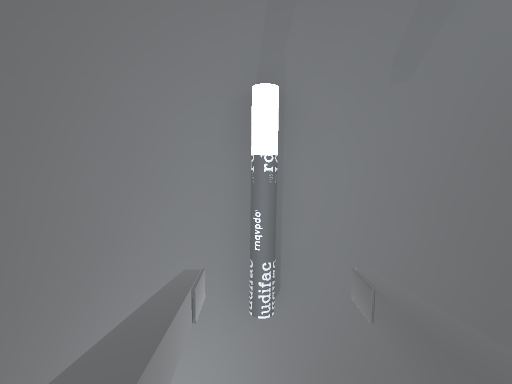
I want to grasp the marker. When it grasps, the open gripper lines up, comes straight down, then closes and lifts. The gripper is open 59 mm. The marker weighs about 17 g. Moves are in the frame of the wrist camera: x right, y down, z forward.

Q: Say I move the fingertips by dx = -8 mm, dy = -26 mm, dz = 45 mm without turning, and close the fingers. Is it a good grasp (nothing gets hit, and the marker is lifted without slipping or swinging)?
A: No.
